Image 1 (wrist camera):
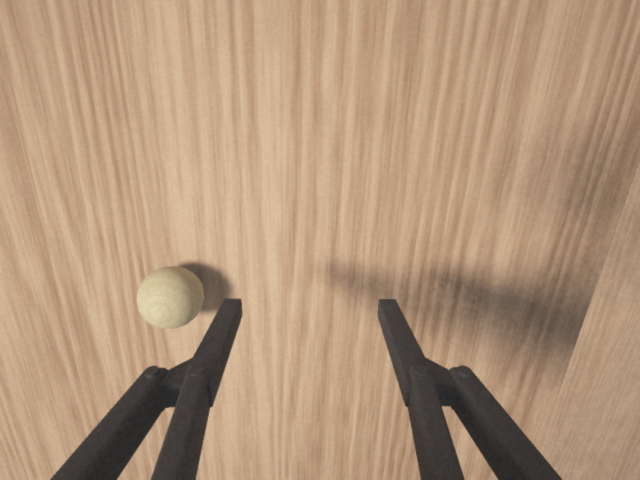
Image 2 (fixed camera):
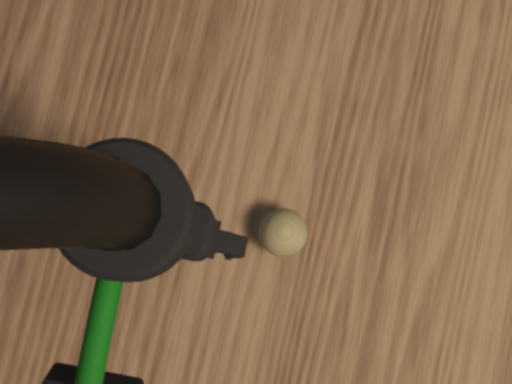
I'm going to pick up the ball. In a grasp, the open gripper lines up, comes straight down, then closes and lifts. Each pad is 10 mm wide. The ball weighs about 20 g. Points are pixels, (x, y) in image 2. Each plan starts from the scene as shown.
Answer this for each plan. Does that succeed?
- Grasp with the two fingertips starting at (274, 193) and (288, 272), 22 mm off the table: Yes
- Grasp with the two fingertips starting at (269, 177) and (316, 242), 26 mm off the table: No
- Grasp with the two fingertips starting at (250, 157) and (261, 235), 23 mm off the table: No
